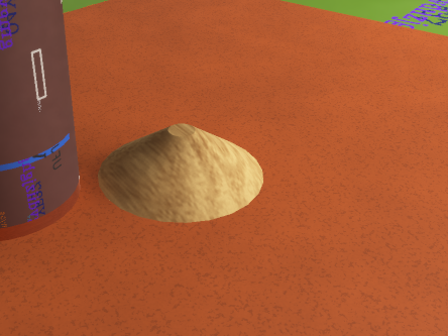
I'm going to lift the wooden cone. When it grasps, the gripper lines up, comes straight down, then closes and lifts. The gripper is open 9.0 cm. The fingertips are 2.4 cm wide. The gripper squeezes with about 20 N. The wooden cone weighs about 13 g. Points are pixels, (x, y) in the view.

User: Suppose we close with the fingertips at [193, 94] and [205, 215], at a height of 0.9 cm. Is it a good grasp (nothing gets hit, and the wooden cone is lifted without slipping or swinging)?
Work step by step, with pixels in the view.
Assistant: Way in: clear.
The fingers overlap it by 0.9 cm from their tips.
They meet a corner or a slope.
That's too steep for friction to hold.
Answer: No
